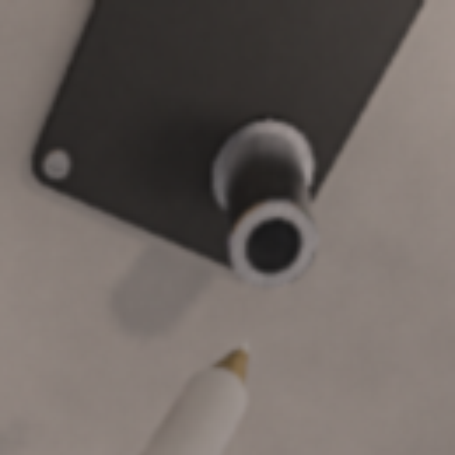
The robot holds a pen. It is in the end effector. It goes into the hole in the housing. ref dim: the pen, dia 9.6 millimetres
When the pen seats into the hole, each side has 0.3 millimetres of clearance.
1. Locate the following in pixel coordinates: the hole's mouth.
[273, 246]
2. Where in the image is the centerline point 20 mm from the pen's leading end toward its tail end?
[218, 392]
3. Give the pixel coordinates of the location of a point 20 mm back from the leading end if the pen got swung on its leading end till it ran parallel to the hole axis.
[251, 397]
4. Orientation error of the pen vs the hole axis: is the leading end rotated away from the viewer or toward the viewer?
Away
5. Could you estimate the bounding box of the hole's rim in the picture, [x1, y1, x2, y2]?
[244, 217, 302, 274]
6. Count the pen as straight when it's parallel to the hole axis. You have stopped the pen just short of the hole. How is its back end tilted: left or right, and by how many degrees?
Left, 13°
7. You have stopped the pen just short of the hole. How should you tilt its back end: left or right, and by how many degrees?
Right, 13°
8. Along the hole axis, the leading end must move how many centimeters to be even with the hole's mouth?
4.3 cm
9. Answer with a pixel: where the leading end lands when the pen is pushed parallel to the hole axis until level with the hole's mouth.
[238, 250]
